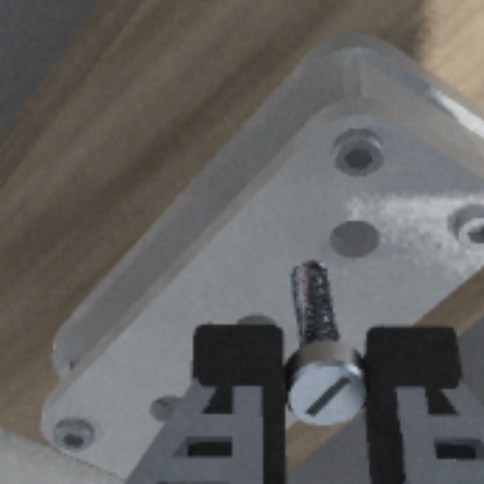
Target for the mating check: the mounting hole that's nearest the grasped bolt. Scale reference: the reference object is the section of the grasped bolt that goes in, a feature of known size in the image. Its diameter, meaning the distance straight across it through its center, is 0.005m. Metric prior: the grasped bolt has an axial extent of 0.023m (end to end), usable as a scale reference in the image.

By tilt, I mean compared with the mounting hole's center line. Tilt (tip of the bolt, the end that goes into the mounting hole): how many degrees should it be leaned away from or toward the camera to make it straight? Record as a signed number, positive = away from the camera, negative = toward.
-8°
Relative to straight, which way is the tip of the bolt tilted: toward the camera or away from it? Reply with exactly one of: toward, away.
away
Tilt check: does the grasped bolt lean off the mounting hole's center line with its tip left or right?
Left
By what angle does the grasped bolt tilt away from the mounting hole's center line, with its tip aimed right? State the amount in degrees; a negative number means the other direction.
-4
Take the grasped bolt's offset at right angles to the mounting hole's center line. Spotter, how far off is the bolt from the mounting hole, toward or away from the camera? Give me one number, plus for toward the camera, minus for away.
-2 mm
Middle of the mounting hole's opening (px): [354, 239]
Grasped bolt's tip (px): [309, 275]
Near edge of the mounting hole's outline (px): [353, 220]
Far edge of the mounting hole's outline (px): [355, 258]
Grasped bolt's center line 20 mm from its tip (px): [324, 376]
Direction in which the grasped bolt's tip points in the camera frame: [-0.05, -0.60, 0.79]
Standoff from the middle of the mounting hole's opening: 3 mm
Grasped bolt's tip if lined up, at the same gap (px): [356, 258]
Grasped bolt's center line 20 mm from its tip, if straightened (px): [314, 395]
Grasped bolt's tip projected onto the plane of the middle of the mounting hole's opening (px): [308, 256]
